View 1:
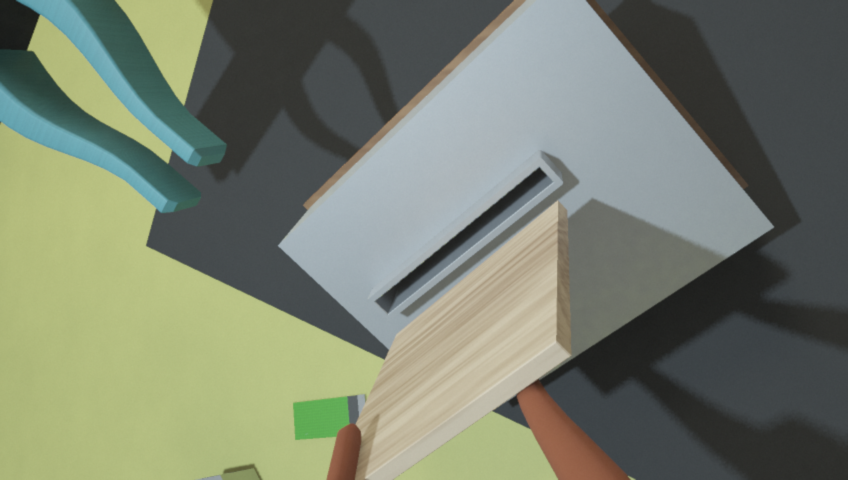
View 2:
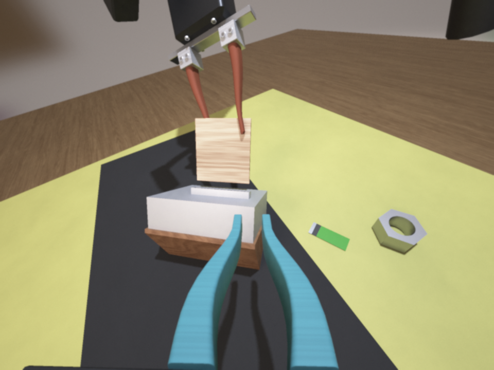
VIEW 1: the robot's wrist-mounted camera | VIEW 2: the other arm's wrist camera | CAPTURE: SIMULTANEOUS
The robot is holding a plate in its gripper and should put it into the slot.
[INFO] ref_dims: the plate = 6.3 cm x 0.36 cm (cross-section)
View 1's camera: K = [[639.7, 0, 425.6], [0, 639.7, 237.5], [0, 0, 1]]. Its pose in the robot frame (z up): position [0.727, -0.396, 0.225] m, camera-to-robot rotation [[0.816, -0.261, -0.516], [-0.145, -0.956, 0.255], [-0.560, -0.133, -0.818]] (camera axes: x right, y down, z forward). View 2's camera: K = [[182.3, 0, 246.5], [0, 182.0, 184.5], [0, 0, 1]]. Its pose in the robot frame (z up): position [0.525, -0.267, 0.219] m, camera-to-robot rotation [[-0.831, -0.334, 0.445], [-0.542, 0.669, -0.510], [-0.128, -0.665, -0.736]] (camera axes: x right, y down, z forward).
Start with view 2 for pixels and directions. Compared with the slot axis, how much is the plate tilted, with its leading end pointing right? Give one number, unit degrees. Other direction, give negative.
1
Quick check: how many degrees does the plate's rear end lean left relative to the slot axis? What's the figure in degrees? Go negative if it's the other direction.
1
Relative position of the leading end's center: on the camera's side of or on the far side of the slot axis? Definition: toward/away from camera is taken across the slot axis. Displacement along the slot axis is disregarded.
Far side
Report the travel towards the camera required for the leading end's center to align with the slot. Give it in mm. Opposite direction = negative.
8
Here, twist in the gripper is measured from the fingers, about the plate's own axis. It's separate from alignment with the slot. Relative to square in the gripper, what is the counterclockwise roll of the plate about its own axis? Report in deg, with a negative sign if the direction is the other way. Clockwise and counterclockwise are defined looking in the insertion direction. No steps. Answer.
13
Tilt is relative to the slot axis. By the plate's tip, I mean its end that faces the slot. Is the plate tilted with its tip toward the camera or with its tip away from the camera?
It's tilted 3° with its tip away from the camera.
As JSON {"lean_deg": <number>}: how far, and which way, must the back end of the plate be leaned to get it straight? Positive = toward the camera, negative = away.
{"lean_deg": -3}
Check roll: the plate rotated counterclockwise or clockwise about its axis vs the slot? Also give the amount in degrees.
2° counterclockwise
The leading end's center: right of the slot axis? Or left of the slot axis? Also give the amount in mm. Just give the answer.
3 mm right
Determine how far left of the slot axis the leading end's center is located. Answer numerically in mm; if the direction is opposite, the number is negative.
-3
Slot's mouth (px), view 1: [458, 245]
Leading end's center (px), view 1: [476, 276]
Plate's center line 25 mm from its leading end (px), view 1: [463, 320]
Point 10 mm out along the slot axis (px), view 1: [454, 261]
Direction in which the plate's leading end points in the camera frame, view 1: [0.19, -0.38, 0.91]
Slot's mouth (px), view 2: [220, 189]
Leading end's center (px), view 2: [222, 181]
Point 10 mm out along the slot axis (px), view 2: [220, 180]
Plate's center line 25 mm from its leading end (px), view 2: [222, 160]
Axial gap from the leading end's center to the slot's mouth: 7 mm
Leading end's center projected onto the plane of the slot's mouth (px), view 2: [222, 188]
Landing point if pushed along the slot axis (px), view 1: [478, 264]
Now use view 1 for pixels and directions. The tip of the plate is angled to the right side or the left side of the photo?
It is angled to the right side.
